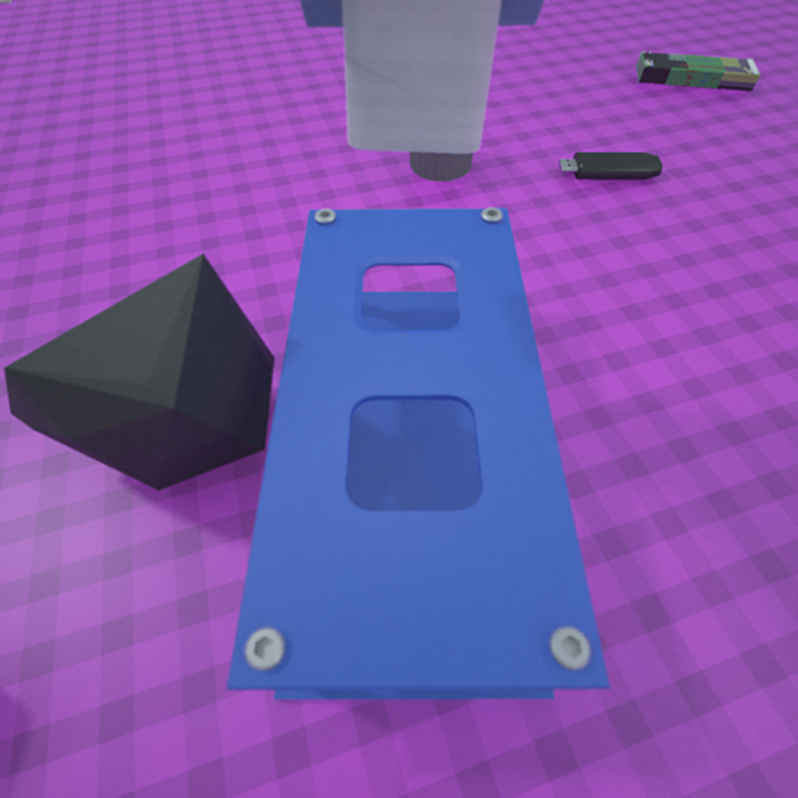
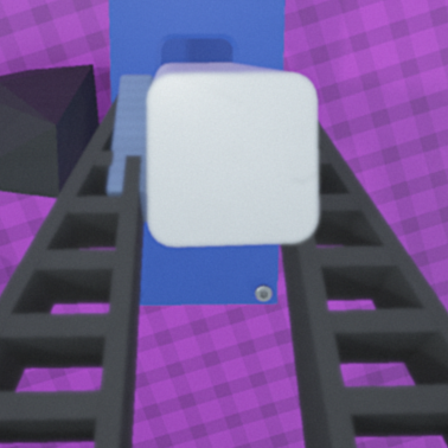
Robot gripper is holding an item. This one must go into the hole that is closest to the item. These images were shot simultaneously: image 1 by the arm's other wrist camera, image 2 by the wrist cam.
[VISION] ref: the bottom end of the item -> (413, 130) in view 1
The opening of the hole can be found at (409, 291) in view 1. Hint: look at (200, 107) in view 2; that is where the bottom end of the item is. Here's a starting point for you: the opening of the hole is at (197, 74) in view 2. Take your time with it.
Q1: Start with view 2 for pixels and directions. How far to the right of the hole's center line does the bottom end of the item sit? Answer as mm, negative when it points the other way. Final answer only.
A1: 0
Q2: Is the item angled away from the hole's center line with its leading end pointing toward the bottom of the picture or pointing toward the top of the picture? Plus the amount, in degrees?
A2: 10° down
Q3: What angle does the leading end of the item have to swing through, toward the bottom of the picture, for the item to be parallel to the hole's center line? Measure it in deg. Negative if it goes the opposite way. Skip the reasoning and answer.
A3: -10
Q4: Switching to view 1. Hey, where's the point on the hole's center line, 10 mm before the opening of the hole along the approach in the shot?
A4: (410, 260)
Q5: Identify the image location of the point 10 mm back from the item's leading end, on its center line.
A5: (416, 65)
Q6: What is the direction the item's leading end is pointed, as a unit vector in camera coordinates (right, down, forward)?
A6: [-0.04, 0.70, 0.72]
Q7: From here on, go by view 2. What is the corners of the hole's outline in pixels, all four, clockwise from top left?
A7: (160, 39), (233, 38), (232, 109), (161, 109)
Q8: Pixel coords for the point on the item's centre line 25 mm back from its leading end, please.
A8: (208, 119)
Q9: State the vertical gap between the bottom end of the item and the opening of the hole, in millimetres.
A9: 40
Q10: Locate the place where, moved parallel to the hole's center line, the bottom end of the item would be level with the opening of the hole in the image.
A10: (197, 74)
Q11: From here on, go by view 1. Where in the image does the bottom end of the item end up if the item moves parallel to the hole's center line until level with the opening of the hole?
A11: (410, 291)
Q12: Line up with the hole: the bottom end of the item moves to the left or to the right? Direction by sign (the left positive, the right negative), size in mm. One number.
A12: 0
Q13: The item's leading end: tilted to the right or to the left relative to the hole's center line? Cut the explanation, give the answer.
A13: left
